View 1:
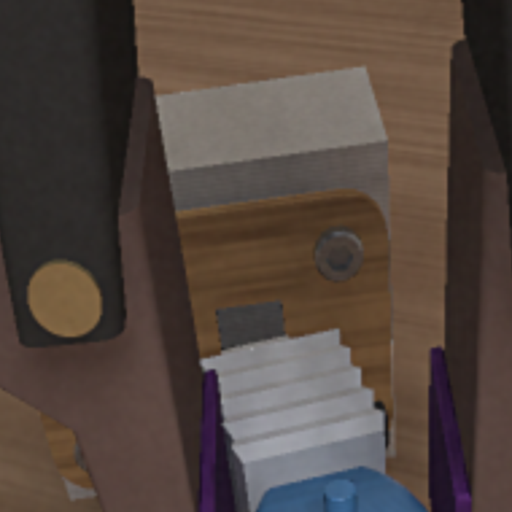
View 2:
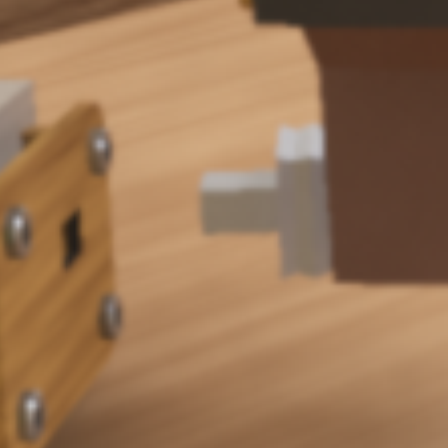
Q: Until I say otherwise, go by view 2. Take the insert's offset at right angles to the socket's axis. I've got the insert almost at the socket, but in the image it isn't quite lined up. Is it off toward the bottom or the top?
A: top

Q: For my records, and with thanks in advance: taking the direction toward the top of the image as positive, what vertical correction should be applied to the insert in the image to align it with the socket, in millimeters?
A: -4 mm

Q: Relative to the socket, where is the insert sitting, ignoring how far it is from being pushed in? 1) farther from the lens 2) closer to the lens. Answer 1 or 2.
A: 2

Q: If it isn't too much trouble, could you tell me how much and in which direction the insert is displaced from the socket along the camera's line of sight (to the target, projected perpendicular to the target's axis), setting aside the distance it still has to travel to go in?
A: 1 mm toward the camera

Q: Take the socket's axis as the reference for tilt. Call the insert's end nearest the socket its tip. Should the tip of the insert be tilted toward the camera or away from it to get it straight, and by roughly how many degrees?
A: Away from the camera, 9°
